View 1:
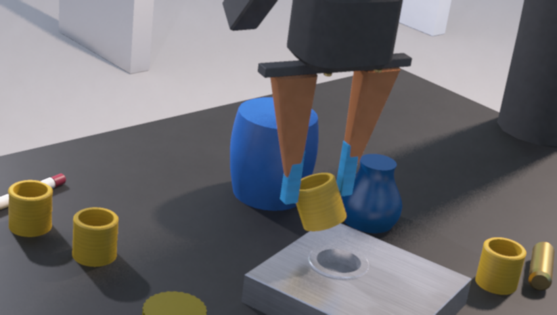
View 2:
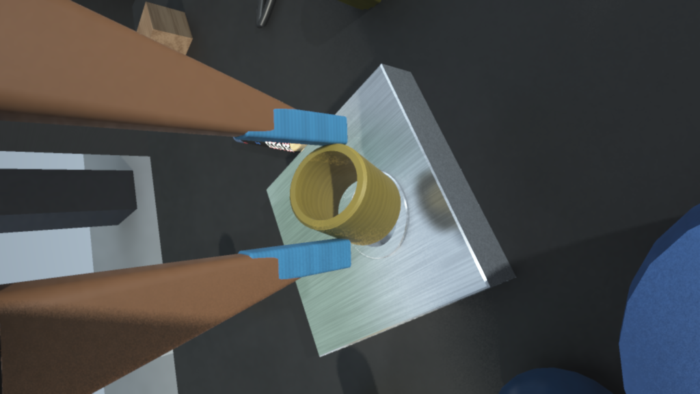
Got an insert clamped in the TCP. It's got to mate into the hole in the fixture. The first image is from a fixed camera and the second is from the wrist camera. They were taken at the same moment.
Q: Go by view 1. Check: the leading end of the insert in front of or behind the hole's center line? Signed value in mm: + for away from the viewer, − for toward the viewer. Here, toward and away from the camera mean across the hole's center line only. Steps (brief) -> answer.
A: View 1: leading end at x=325, y=221, hole at x=338, y=260
View 2: leading end at x=364, y=207, hole at x=371, y=214
Let g be the gap along the axis, d the offset away from view 1's camera, and s the offset to the right in view 1
s ≈ -12.6 mm
In view 1 it looks 23.1 mm out along the axis: 0.86 g + 0.51 d + 0.01 s = 23.1
In view 2 it looks 2.3 mm out along the axis: 0.7 g - 0.55 d + 0.46 s = 2.3
Solving: g = 20.4 mm, d = 11.2 mm
So: 11.2
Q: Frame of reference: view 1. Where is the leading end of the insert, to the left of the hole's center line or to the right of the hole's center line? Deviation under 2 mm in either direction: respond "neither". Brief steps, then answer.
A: Leading end at x=325, y=221, hole at x=338, y=260
Gap along the axis ≈ 20.4 mm
Pushed straight in, it lands at x=320, y=248
Its miss has a component of 19.9 px to the left
Scale that way ≈ 1.57 px/mm
Offset = 19.9 / 1.57 = 12.7 mm
So: left
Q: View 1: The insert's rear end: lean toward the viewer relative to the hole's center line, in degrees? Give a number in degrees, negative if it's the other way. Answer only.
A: -4
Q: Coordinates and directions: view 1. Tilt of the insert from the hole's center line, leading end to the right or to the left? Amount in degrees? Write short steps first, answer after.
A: Leading end at x=325, y=221
20 mm back along its center line: x=316, y=192
If it were straight, that would be at x=329, y=193
The difference has a component of 13.1 px to the left
At about 1.6 px/mm, that's 13.1 / 1.6 = 8.2 mm
Its rear end leans asin(8.2 / 20) = 24° that way, so its leading end points to the right
So: 24 degrees right
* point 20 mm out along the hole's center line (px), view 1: x=343, y=233
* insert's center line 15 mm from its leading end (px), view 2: x=344, y=196
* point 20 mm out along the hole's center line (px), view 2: x=336, y=217
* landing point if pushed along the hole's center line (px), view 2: x=400, y=204
